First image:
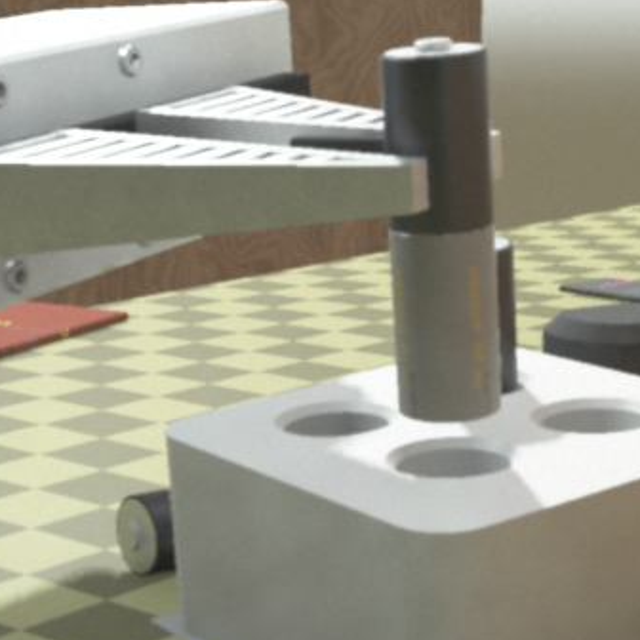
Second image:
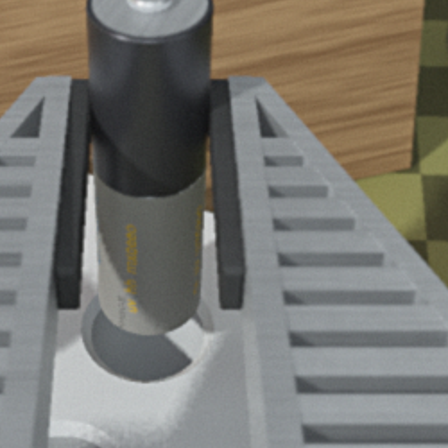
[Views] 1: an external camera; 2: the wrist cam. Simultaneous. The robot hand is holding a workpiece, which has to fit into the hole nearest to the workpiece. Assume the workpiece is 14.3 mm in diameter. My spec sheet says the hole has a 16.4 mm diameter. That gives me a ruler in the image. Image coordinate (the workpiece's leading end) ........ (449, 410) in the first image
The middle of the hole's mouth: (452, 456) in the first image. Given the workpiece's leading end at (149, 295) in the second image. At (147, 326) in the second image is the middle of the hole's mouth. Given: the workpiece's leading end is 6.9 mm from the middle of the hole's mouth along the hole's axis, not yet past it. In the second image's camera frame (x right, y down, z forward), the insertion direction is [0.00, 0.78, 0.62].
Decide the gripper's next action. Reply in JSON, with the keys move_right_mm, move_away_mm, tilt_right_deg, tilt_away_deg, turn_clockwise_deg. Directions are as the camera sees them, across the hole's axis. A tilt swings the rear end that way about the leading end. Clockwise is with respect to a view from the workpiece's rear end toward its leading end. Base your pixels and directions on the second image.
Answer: {"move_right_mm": -0.3, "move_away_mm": 0.0, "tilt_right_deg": 0, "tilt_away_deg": 0, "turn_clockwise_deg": 0}
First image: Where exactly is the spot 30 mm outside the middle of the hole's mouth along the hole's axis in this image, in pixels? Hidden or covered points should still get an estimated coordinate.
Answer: (443, 248)
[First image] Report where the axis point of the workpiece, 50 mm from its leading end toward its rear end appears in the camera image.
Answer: (433, 49)
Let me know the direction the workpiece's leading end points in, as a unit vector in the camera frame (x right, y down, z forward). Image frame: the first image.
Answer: [0.09, 0.96, 0.26]
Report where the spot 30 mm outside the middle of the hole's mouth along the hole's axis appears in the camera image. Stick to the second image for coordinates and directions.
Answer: (147, 176)
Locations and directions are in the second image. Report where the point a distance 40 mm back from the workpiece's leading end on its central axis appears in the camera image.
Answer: (149, 72)
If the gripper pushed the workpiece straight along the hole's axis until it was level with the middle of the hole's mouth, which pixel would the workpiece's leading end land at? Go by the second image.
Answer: (149, 326)
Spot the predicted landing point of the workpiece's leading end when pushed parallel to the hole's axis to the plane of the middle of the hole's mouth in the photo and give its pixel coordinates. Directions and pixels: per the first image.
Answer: (451, 457)
